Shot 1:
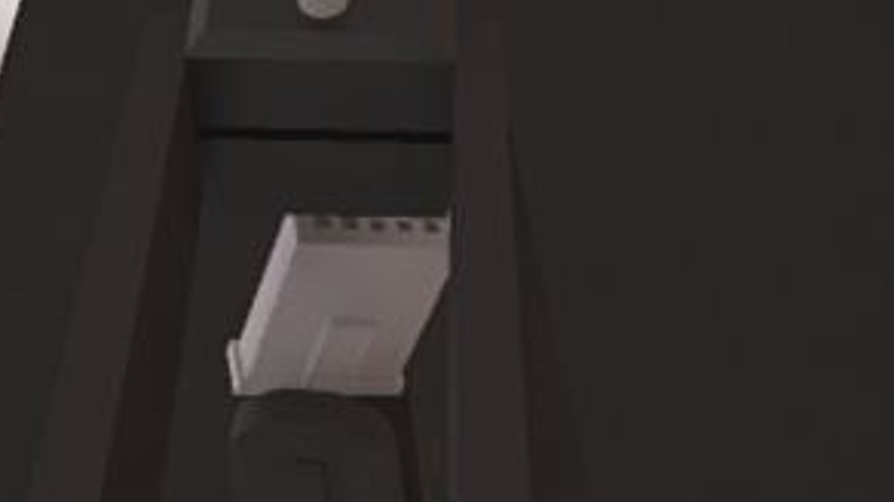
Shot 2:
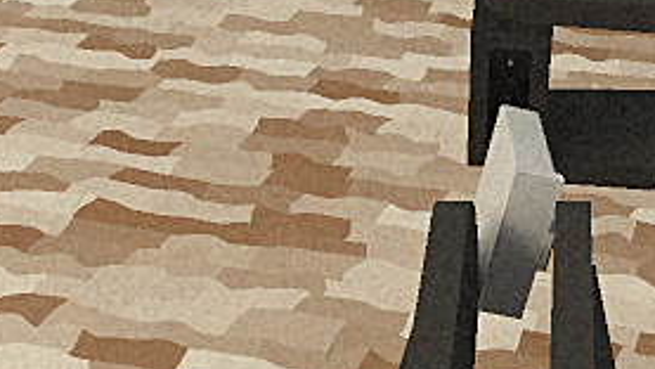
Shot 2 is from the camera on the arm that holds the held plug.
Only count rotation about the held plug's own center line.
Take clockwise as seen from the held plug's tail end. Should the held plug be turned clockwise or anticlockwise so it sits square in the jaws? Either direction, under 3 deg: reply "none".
Anticlockwise
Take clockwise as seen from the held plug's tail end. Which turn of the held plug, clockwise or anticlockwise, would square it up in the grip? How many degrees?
17 deg anticlockwise
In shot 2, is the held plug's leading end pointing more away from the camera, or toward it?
Away
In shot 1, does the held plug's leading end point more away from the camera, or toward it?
Toward
